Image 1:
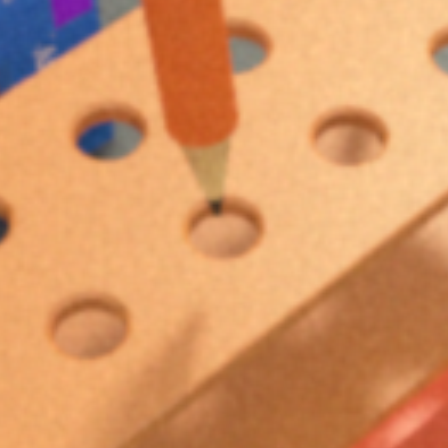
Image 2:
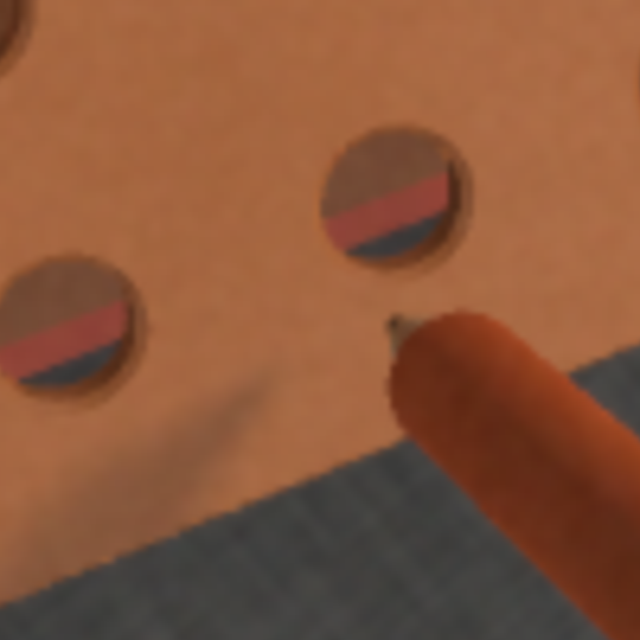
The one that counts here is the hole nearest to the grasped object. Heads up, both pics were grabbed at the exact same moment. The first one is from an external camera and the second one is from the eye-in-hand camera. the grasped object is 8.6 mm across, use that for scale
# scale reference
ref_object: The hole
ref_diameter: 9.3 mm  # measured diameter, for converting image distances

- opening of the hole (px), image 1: (223, 227)
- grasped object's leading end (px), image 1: (217, 214)
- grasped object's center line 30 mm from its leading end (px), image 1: (186, 27)
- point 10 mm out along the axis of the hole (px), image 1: (220, 176)
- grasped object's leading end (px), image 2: (394, 322)
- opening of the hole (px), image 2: (394, 205)
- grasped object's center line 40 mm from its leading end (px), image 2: (575, 490)
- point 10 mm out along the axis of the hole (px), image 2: (439, 252)
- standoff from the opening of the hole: 9.1 mm
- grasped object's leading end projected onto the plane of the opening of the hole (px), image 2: (354, 278)
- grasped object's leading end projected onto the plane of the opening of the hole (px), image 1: (220, 260)
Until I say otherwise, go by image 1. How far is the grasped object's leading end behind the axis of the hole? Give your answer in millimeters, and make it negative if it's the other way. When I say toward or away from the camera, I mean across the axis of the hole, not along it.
-5.3
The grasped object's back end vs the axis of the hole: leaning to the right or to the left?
left
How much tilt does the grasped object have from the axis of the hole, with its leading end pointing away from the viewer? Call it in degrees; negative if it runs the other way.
-4
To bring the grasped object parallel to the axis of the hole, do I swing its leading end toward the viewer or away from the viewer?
away
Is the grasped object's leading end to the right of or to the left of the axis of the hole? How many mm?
left, 0.6 mm
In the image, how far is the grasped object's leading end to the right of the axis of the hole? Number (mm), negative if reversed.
-0.6
